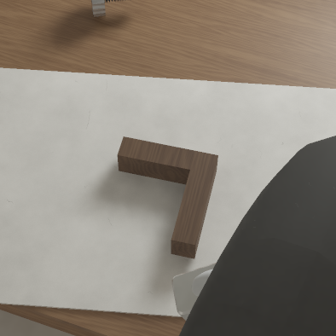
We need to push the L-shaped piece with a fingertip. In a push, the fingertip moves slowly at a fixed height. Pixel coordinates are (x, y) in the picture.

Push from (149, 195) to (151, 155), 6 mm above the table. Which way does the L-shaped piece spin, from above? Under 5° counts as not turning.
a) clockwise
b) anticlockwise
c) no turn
a

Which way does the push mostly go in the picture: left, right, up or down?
up
